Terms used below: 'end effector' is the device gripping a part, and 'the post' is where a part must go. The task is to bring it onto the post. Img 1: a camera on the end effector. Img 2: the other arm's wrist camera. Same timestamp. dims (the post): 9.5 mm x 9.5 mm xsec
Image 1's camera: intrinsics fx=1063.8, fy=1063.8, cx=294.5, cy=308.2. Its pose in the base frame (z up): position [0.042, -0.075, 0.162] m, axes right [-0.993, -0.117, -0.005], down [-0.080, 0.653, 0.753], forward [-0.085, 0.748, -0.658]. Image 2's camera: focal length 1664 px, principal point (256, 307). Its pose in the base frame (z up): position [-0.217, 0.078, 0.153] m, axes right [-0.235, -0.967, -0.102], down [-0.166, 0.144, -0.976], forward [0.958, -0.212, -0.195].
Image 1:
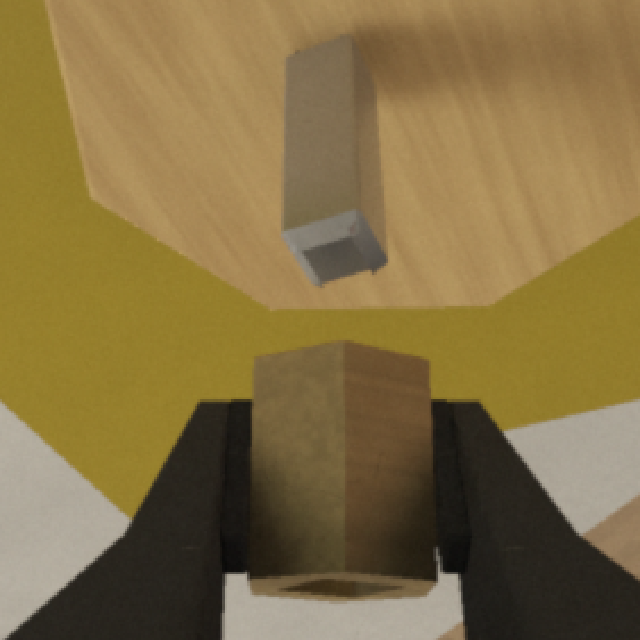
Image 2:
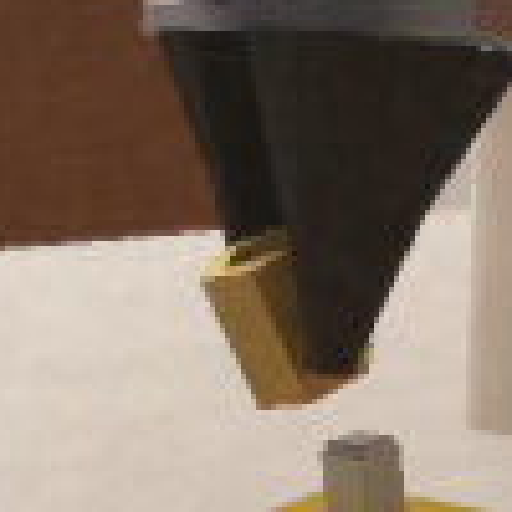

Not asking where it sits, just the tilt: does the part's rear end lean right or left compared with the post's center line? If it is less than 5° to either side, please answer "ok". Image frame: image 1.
ok
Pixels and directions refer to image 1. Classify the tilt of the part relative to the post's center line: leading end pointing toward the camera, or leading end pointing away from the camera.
Toward
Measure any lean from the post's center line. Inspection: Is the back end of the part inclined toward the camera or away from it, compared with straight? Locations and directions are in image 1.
The back end is inclined 18° away from the camera.
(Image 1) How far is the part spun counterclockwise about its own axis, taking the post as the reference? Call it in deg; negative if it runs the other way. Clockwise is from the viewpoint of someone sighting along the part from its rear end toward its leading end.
36
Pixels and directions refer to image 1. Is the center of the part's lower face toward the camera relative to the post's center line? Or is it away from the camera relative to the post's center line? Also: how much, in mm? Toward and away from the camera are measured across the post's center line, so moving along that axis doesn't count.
Away, 6 mm
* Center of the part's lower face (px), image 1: (339, 373)
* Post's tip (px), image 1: (336, 260)
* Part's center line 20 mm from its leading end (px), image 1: (340, 560)
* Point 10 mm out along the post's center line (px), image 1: (337, 329)
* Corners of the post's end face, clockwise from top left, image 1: (289, 248), (355, 227), (381, 272), (317, 291)
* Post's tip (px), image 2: (359, 437)
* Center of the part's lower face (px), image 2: (317, 378)
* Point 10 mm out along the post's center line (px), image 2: (353, 376)
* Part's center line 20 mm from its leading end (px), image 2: (266, 264)
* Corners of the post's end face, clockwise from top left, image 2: (324, 440), (357, 428), (394, 434), (361, 447)
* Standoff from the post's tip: 11 mm
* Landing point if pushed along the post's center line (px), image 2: (323, 445)
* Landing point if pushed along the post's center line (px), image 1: (337, 298)
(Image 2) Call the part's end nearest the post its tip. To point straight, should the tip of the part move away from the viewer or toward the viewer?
toward
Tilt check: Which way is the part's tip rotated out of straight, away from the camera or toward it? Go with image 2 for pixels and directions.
The tip is rotated 7° away from the camera.
